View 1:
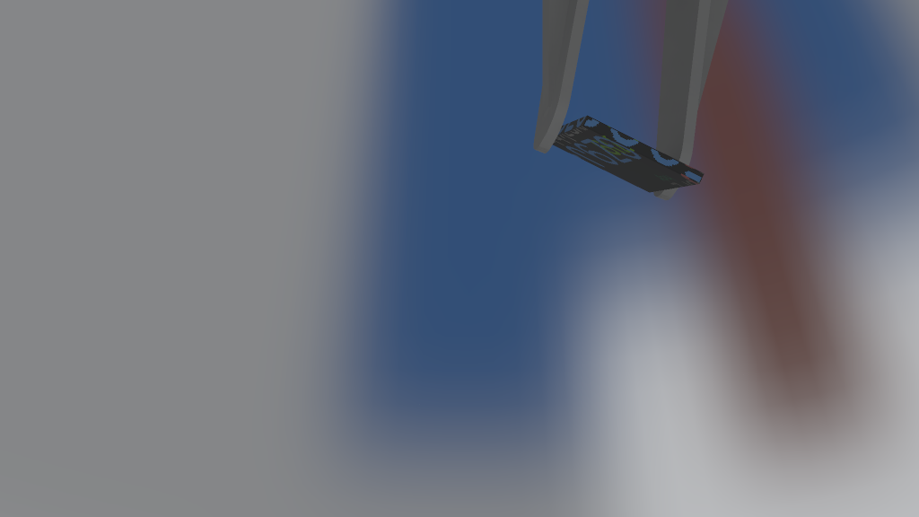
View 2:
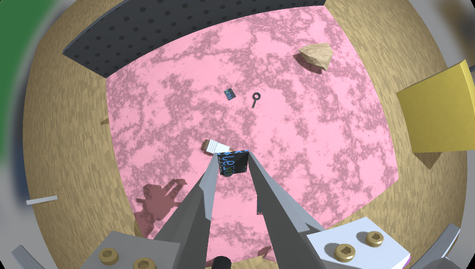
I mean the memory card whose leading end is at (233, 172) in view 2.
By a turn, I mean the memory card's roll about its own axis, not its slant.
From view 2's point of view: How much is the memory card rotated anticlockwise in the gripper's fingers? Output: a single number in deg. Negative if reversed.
+5
